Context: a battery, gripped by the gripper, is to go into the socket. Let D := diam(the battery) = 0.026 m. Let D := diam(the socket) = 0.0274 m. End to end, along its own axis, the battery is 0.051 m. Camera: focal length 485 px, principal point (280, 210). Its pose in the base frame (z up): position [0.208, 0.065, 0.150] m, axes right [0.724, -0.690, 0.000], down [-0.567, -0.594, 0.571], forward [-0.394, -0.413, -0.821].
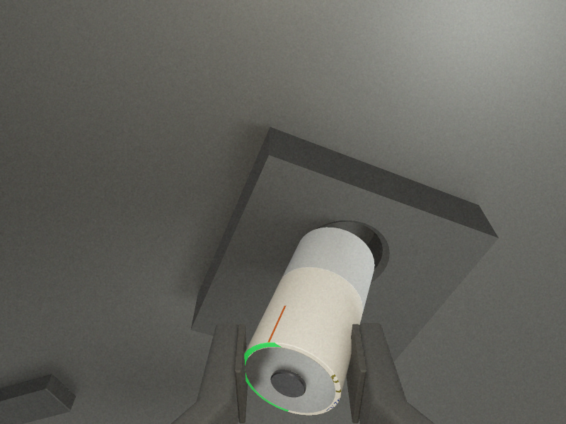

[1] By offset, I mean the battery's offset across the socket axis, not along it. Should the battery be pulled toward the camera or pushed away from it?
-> pushed
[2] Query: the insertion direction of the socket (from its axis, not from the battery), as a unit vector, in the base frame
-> [0.00, 0.00, -1.00]
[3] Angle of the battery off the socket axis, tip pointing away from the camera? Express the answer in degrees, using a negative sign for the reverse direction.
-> 4.7
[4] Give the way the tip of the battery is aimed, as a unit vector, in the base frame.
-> [0.21, -0.23, -0.95]
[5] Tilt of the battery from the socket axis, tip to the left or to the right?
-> right
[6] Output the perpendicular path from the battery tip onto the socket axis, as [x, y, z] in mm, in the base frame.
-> [0.5, -4.2, 0.0]
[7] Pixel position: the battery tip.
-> (334, 259)
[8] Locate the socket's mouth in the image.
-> (343, 257)
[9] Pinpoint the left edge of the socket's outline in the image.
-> (303, 263)
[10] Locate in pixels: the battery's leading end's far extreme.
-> (338, 289)
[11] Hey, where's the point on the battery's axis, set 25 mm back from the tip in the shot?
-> (315, 311)
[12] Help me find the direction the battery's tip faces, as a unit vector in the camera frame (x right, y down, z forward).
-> [0.32, -0.52, 0.79]
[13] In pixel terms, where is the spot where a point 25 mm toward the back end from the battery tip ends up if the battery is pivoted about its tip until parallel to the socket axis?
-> (343, 316)
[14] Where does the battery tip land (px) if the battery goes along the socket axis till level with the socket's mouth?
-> (333, 251)
